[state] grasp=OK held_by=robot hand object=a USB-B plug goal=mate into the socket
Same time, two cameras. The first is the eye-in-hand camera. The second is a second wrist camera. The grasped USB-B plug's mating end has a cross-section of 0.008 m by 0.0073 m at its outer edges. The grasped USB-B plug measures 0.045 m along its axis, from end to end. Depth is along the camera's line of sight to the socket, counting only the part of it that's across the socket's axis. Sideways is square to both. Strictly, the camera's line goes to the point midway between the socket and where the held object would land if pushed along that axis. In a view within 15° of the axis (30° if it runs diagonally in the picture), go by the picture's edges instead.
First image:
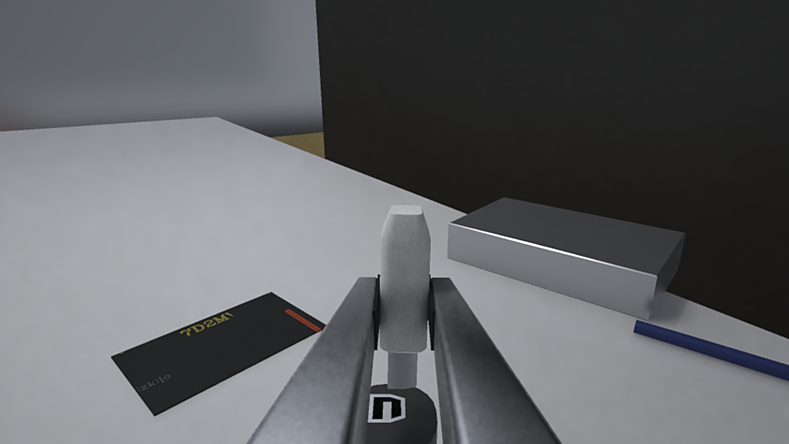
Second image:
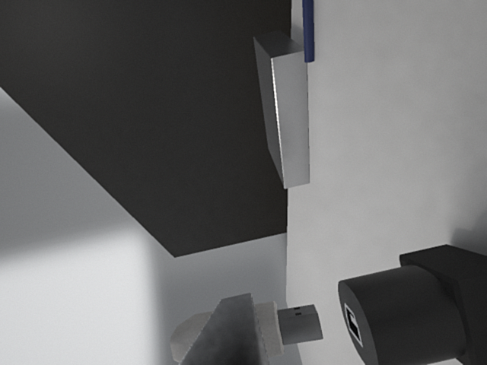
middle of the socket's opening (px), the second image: (352, 322)
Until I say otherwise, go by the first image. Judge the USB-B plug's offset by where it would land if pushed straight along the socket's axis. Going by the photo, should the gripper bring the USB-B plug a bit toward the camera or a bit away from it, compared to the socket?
A bit away from the camera, 1.7 mm.
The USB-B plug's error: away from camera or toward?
Toward the camera.
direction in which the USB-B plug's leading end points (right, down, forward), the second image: [0.98, -0.20, -0.08]
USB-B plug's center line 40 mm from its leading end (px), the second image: (192, 339)
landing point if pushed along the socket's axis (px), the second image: (351, 312)
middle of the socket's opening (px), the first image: (387, 407)
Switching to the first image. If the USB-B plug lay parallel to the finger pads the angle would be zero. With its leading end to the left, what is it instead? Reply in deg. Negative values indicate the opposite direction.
1
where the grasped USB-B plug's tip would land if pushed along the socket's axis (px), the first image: (402, 412)
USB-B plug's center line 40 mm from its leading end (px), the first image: (405, 231)
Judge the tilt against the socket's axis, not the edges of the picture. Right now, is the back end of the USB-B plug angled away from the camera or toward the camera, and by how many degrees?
Away from the camera, 4 degrees
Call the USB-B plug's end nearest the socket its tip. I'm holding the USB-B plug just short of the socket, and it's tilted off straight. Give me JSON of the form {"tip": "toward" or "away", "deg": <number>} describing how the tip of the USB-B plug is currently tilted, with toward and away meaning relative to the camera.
{"tip": "toward", "deg": 4}
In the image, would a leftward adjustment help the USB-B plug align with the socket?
Yes
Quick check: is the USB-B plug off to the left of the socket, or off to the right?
It's off to the right.
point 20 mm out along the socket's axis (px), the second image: (289, 336)
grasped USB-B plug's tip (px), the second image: (318, 319)
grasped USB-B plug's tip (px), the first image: (402, 380)
